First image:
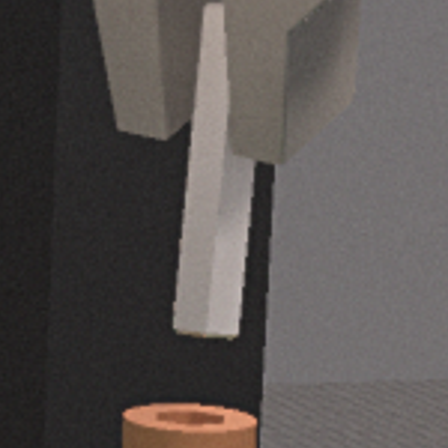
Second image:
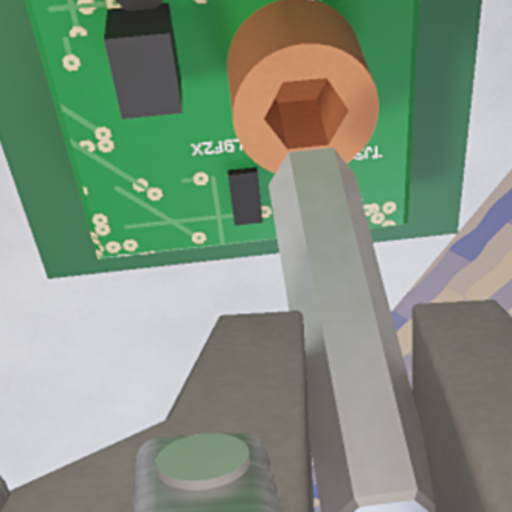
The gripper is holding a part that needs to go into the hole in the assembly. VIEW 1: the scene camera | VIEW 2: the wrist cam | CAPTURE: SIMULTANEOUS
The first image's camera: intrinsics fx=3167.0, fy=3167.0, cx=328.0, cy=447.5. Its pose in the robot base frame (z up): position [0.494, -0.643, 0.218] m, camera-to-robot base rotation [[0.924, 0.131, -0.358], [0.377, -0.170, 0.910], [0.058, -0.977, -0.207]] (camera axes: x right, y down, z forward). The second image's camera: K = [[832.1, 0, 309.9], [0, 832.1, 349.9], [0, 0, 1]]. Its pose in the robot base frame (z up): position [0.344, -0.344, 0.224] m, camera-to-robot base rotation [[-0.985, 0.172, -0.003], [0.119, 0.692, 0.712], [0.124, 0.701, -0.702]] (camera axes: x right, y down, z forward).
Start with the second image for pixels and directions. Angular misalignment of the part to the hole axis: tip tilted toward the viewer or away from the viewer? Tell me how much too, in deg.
Toward, 6°
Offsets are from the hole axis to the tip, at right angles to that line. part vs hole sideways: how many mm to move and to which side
1 mm, right
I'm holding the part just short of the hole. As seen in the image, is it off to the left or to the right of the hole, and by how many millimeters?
To the left, 1 mm
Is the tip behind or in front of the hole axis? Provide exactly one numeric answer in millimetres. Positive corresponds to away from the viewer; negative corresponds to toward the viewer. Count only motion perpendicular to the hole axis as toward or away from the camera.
+1
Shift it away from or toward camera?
Toward
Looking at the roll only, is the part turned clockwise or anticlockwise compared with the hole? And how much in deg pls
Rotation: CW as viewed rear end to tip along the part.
0°
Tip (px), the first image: [204, 334]
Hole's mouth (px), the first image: [190, 417]
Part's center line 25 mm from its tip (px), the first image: [224, 129]
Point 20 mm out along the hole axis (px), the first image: [198, 255]
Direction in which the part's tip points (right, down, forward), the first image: [-0.10, 0.99, 0.11]
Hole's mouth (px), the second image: [306, 114]
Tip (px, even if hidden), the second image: [311, 176]
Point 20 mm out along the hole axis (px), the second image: [332, 221]
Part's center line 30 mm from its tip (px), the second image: [361, 415]
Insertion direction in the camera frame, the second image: [-0.12, -0.70, 0.70]
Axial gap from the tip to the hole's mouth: 10 mm
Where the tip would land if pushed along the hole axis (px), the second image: [300, 125]
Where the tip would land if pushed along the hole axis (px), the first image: [200, 417]
